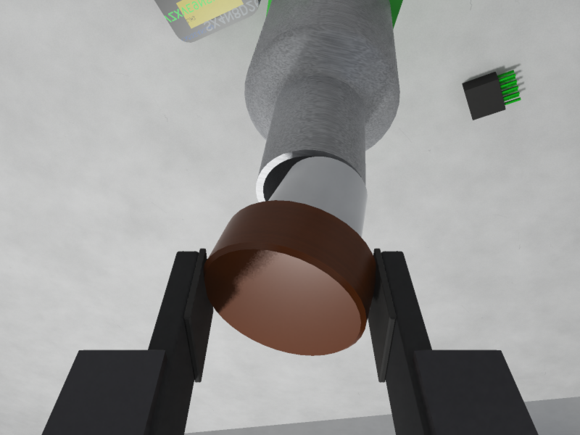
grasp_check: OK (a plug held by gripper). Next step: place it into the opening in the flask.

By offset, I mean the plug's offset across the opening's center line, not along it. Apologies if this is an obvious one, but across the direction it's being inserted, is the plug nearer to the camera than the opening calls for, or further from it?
nearer
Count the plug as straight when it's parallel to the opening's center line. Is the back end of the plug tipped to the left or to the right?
left
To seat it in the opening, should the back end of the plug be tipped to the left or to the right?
right
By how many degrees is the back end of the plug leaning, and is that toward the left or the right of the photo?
11°, toward the left.
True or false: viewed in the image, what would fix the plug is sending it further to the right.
False
